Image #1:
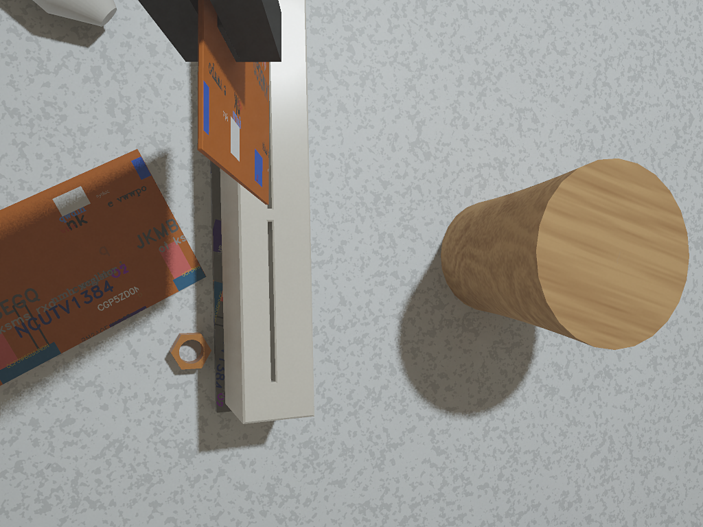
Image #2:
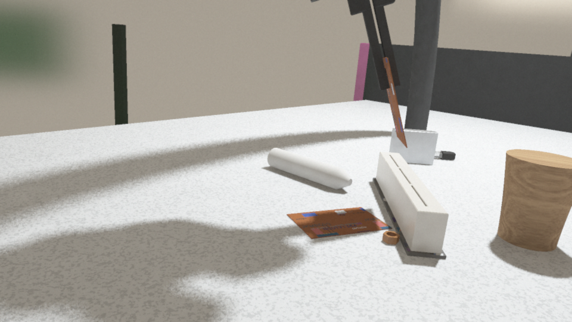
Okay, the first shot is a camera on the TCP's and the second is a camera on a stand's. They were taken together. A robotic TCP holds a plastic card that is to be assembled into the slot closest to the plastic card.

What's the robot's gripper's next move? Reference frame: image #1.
Swing the plastic card's back end 20° right, pivoting on its tip. Move the plastic card 8.5 mm right and 2.3 mm up in the image. Then guide it straight in.
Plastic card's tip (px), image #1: [267, 110]
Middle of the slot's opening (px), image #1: [268, 127]
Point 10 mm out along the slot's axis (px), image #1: [275, 122]
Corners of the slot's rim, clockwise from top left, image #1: [264, 49], [268, 49], [272, 206], [267, 206]
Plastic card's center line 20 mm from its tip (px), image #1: [258, 91]
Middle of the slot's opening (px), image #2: [404, 175]
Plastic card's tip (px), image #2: [401, 142]
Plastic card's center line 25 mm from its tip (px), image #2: [396, 118]
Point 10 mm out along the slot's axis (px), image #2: [406, 166]
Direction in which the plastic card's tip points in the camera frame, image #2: [0.27, 0.94, 0.22]
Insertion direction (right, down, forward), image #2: [-0.08, 0.96, 0.27]
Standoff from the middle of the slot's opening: 35.3 mm
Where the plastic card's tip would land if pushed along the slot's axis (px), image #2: [396, 175]
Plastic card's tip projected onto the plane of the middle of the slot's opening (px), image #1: [243, 133]
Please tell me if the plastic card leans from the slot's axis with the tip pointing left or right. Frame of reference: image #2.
Right
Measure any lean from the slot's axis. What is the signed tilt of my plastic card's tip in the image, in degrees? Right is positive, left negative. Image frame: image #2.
20°
